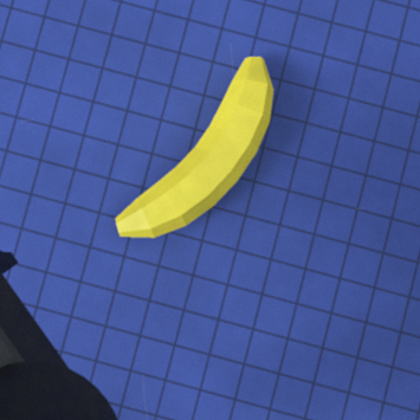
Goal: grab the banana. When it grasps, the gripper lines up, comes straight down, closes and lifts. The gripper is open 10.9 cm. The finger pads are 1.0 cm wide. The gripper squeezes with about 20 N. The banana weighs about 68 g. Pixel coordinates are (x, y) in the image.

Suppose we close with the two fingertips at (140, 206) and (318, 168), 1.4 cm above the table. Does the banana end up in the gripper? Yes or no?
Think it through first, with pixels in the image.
Way in: a finger hits the banana at (141, 208).
Answer: No
